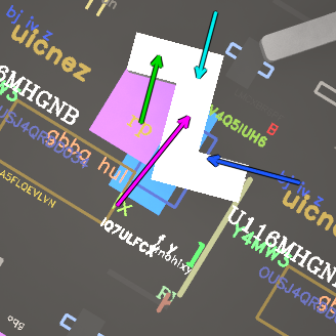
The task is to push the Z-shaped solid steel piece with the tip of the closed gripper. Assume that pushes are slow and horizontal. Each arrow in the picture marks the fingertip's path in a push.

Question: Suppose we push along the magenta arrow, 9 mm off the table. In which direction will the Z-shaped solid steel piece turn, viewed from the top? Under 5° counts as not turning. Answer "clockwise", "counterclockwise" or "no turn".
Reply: counterclockwise
